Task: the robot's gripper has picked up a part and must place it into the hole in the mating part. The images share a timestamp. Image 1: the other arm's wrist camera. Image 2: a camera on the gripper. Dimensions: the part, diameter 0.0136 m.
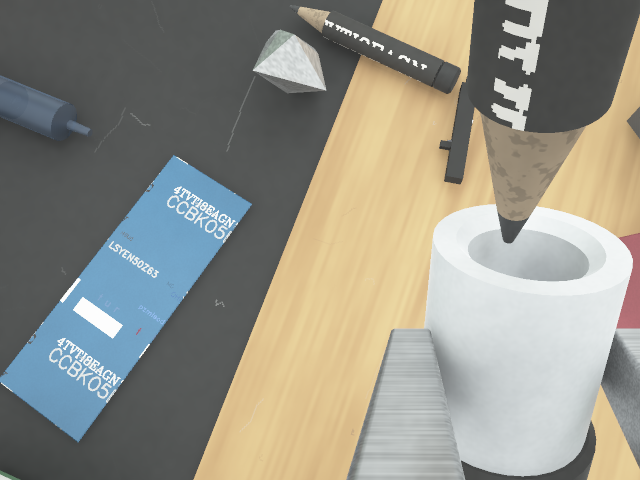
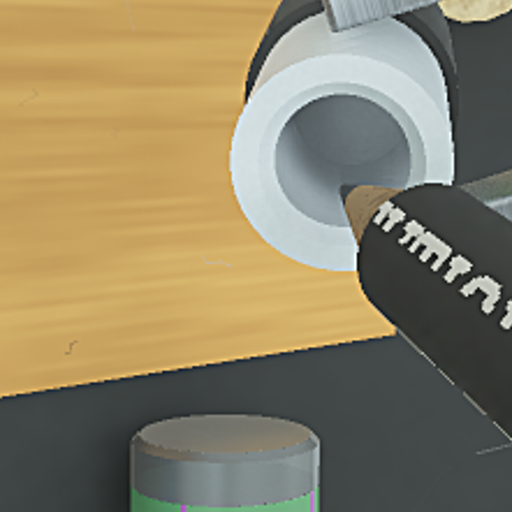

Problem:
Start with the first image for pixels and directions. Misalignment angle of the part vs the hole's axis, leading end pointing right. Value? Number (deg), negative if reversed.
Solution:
-2
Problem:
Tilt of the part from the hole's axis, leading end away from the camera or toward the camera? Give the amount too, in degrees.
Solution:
22° away
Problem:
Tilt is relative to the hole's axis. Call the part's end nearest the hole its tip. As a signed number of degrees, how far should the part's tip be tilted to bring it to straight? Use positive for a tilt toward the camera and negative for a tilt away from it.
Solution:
+22°
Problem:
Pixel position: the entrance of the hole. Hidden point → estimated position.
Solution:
(529, 243)
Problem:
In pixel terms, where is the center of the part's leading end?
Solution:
(508, 239)
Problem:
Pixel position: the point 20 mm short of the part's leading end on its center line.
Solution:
(534, 107)
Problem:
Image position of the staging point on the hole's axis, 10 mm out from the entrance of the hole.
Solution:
(542, 167)
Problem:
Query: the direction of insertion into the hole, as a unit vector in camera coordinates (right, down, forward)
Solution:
[0.00, 0.88, 0.47]
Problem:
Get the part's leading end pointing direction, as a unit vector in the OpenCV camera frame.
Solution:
[0.10, 0.65, 0.75]
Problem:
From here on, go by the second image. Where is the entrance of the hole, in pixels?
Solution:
(342, 165)
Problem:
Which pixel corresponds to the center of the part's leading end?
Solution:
(345, 190)
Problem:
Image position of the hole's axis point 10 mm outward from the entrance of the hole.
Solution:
(337, 193)
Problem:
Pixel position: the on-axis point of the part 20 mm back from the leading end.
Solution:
(416, 247)
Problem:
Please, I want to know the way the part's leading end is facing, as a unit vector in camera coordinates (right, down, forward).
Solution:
[-0.35, -0.34, 0.88]
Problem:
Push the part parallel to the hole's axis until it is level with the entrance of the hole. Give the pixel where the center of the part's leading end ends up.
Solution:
(345, 188)
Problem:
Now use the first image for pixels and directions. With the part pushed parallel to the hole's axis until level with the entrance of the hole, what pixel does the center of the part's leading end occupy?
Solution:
(507, 242)
